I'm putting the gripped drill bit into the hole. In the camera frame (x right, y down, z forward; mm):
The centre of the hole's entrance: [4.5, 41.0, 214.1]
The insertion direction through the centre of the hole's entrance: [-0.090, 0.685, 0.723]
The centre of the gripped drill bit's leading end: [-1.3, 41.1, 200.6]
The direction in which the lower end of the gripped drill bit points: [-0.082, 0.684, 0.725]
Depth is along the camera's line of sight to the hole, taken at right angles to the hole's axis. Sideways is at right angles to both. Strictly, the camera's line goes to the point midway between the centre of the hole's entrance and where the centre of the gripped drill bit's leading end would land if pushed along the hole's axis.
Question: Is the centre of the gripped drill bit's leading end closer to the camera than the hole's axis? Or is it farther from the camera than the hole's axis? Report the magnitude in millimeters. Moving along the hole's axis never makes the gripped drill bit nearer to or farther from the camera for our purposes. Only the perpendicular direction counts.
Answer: 10.3 mm closer

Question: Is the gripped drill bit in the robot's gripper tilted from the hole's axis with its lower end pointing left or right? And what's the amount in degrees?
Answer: 0 degrees

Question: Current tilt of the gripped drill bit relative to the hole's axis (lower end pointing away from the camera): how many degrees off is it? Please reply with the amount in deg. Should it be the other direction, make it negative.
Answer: 0

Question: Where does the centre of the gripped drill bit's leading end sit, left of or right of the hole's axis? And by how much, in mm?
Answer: 5.1 mm left
